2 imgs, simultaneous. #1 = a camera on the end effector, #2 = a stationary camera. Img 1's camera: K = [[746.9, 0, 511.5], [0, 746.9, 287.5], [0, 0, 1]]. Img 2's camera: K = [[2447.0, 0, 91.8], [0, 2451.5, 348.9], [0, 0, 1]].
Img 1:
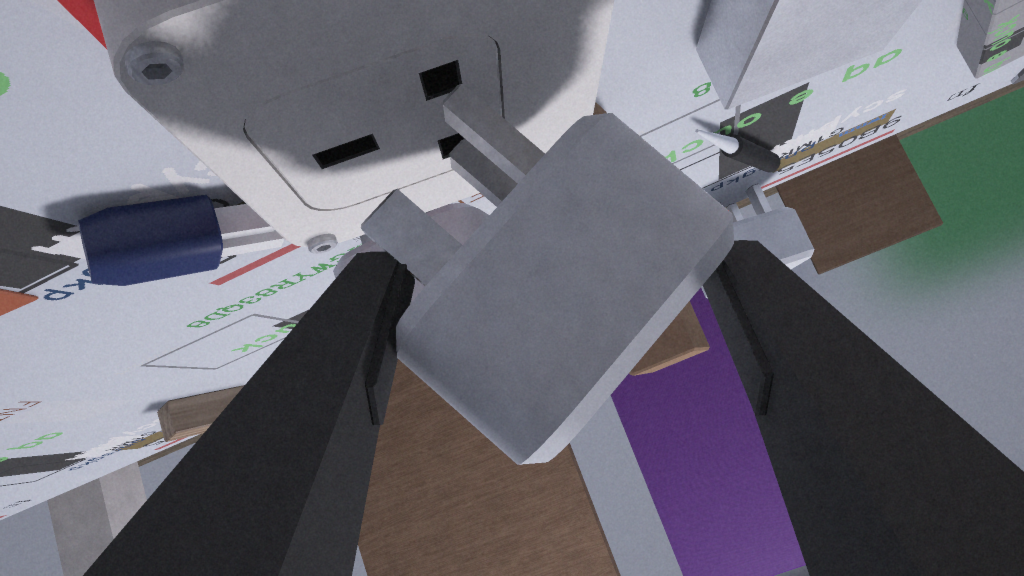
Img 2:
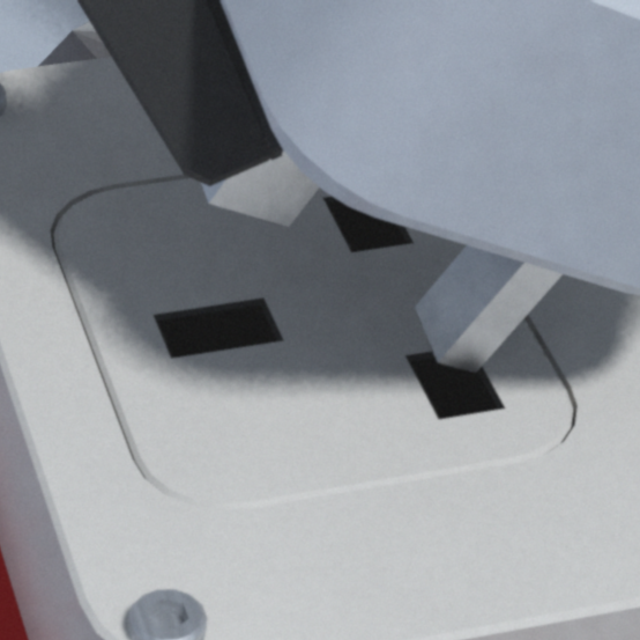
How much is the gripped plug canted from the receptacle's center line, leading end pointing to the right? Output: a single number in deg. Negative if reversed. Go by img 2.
-28.8

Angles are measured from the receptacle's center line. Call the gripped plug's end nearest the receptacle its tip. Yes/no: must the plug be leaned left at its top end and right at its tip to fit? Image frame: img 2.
yes

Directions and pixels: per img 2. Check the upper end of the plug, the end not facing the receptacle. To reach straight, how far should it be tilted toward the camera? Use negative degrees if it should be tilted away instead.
4.8°

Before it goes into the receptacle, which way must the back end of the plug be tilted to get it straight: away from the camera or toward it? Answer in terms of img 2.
The back end must be tilted 4.8° toward the camera.

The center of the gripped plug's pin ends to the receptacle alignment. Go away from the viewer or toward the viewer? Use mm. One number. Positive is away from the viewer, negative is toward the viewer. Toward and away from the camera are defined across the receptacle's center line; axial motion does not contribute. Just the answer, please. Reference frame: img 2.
-2.2

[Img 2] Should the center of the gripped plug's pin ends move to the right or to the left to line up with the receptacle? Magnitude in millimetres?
left, 0.1 mm

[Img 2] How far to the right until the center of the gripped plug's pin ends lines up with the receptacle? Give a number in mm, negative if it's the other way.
-0.1

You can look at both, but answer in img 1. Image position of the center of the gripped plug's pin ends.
[412, 173]

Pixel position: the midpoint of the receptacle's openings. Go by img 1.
[392, 135]

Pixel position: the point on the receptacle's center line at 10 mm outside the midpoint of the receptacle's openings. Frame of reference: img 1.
[412, 192]

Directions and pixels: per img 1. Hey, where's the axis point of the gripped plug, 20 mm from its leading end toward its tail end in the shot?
[511, 259]

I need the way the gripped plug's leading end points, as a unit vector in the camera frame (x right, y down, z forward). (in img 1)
[-0.75, -0.65, 0.06]

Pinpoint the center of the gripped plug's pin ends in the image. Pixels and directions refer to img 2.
[312, 224]

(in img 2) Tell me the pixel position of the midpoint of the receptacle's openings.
[303, 314]

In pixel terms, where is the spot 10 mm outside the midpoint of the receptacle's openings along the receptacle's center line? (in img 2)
[311, 220]

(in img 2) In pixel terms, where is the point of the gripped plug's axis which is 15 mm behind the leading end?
[415, 93]

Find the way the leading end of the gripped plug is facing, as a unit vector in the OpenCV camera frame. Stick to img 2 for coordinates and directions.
[-0.50, 0.66, 0.56]

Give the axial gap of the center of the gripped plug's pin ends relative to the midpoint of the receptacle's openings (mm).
7.9 mm

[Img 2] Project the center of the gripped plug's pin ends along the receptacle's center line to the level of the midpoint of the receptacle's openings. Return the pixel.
[306, 297]

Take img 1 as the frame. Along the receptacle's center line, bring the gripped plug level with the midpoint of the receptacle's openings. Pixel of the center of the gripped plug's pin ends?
[395, 128]

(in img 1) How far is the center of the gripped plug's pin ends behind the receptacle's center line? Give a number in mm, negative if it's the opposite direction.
-2.0

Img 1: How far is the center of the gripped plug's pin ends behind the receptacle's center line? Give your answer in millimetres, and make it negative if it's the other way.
-2.0
